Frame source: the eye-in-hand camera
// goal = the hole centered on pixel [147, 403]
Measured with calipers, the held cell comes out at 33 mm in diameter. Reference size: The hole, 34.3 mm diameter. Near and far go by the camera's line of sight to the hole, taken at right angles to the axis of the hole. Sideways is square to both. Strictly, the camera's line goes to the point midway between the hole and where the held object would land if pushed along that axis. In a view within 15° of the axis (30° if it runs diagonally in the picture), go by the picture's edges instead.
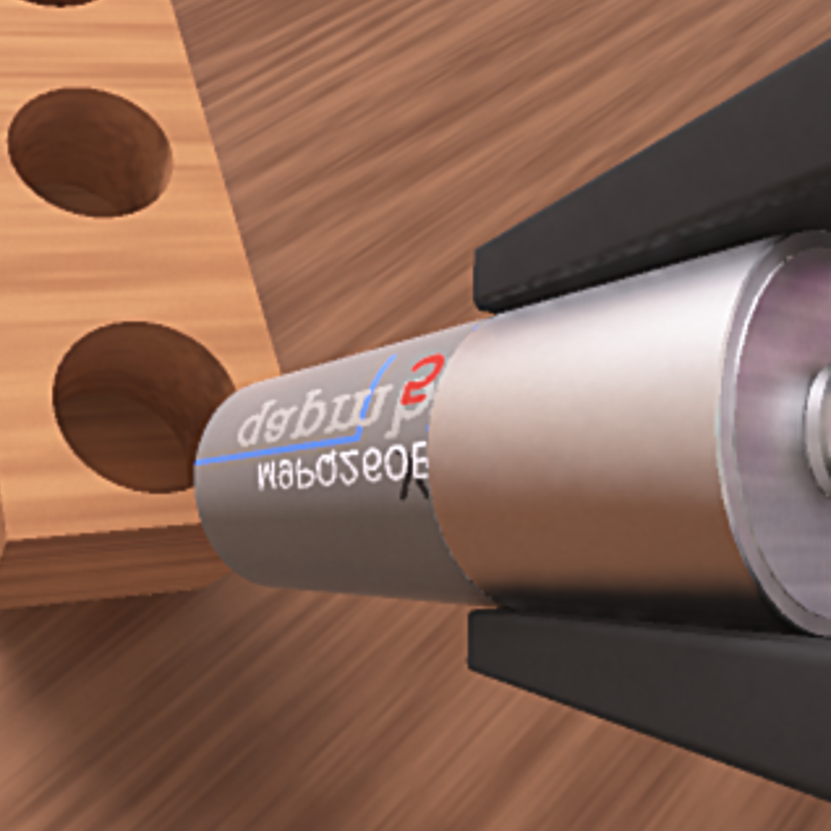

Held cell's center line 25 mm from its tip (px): (423,471)
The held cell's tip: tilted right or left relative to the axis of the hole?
Left
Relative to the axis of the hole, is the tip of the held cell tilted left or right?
Left
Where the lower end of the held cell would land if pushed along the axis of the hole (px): (255,503)
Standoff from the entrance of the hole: 8 mm
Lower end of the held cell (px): (278,484)
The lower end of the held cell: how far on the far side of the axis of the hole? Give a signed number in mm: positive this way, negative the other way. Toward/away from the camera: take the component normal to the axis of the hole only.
-2
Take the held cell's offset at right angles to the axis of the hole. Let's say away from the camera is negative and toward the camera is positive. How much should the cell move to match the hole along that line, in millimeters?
-2 mm
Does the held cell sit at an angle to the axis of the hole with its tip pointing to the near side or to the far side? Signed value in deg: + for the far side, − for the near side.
3
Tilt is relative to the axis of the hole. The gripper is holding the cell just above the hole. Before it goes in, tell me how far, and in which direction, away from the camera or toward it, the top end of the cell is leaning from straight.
3 degrees, toward the camera
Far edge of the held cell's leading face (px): (335,418)
